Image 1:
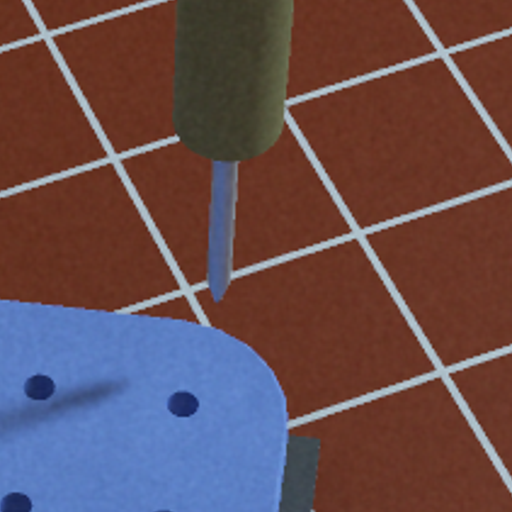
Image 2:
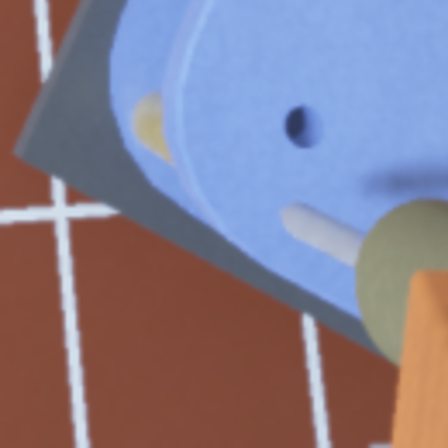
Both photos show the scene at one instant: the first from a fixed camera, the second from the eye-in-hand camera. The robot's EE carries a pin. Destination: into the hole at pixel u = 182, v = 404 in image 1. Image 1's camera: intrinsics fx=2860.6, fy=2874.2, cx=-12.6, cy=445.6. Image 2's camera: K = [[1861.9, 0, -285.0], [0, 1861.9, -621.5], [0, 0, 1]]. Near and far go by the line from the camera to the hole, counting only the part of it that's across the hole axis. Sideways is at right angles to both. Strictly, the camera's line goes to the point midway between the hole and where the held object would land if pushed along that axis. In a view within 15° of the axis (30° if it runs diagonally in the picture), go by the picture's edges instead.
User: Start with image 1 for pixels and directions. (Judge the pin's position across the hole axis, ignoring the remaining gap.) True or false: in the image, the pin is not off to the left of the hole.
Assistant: True
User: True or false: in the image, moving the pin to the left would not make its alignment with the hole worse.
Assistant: True
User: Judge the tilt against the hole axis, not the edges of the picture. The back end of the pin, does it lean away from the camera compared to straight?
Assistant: No
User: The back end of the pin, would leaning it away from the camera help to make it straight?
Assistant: Yes
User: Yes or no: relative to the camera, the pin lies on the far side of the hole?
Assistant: Yes
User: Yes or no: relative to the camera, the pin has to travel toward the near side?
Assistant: Yes
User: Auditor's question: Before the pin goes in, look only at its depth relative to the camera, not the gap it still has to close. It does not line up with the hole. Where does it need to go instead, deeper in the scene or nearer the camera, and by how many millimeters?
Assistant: Nearer the camera, 5.8 mm
